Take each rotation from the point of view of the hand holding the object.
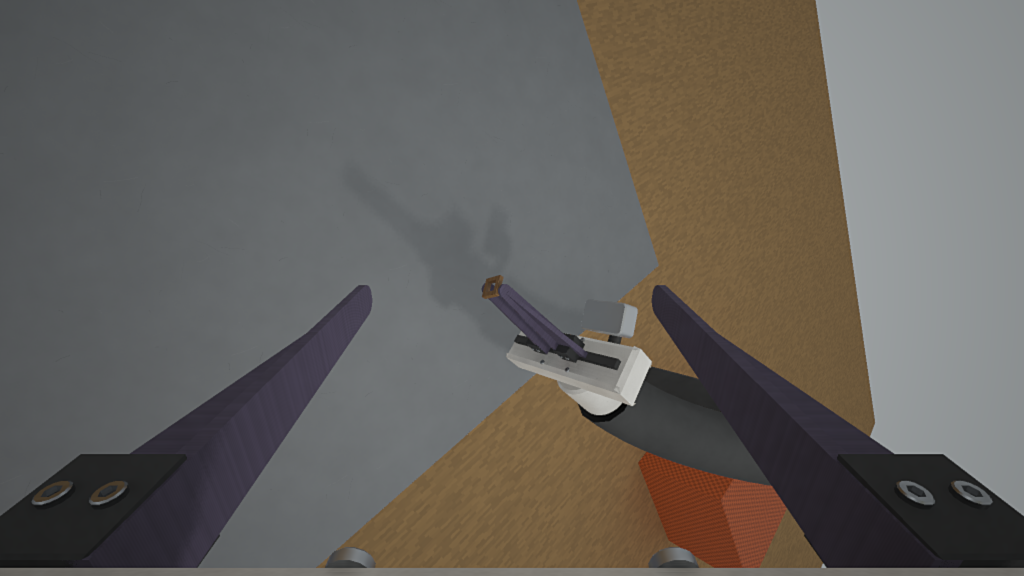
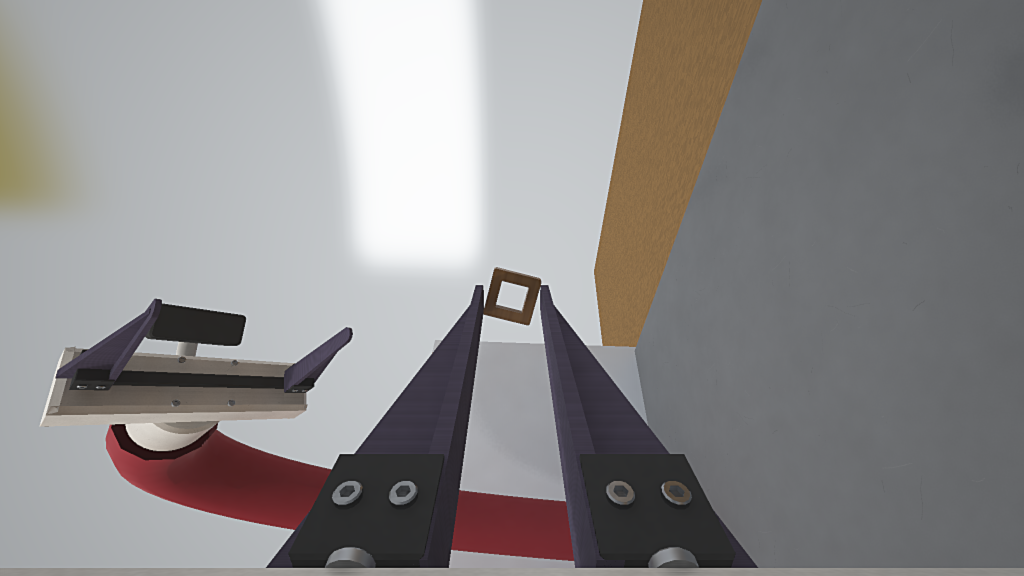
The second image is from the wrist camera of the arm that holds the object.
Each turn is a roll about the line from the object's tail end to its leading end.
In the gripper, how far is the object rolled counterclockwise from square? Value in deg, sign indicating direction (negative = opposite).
-15

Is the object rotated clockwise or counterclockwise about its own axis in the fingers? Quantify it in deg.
Clockwise, 15 degrees
